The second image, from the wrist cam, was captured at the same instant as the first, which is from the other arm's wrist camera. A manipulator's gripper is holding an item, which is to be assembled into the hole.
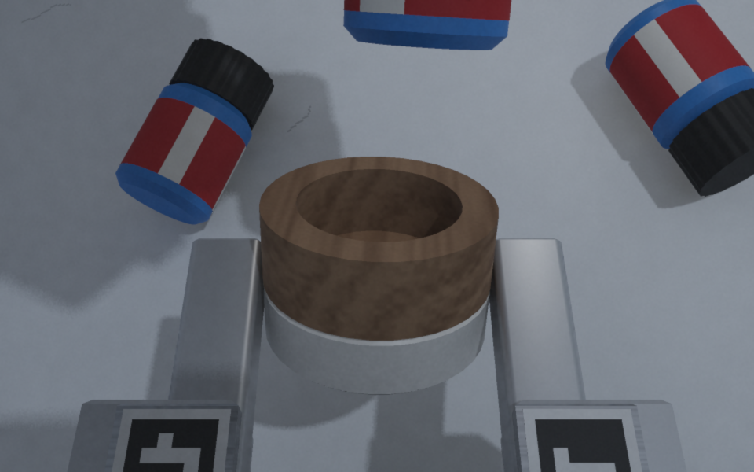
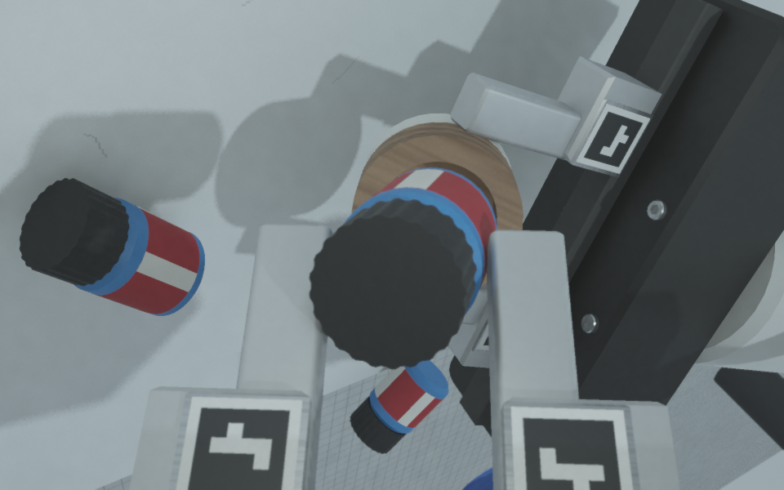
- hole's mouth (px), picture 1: x=379, y=202
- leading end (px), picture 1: x=423, y=44
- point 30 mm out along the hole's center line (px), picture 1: x=385, y=8
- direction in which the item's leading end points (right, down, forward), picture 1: [-0.06, 0.96, 0.29]
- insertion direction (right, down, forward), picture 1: [-0.03, 0.88, 0.47]
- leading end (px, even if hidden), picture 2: x=434, y=229
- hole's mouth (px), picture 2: x=436, y=219
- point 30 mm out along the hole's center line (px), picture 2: x=437, y=273
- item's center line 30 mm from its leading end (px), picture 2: x=400, y=274
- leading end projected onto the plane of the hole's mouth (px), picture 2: x=434, y=190
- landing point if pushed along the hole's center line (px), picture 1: x=415, y=194
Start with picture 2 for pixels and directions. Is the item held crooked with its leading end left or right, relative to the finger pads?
right
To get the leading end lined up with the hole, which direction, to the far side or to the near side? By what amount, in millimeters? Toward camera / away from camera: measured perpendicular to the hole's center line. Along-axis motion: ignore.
far side, 7 mm
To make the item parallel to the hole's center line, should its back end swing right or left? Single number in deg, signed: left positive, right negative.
-10
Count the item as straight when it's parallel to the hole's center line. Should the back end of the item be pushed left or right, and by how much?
Right, 10°
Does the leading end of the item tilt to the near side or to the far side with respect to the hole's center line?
far side
